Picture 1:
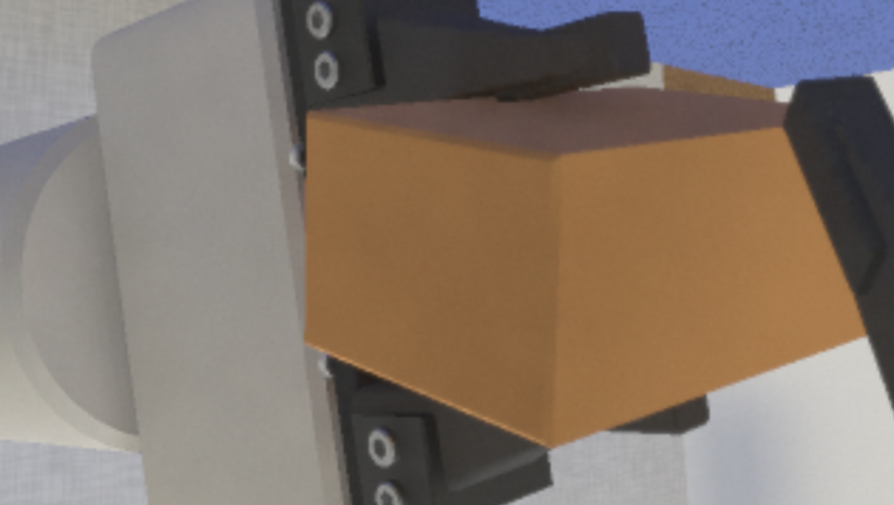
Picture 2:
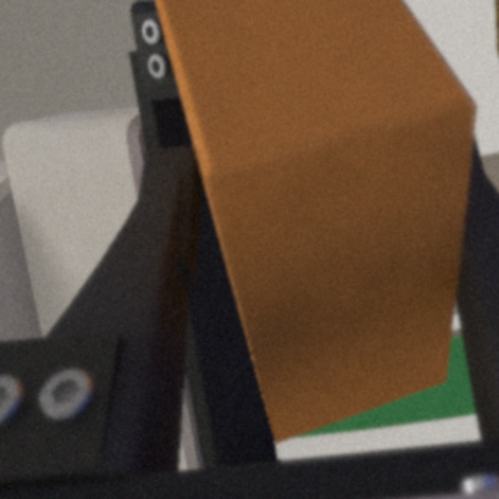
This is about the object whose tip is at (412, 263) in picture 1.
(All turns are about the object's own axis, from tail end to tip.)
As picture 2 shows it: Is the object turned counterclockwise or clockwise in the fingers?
counterclockwise
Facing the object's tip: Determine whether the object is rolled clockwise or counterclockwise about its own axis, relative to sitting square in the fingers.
clockwise
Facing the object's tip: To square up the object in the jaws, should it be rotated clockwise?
no
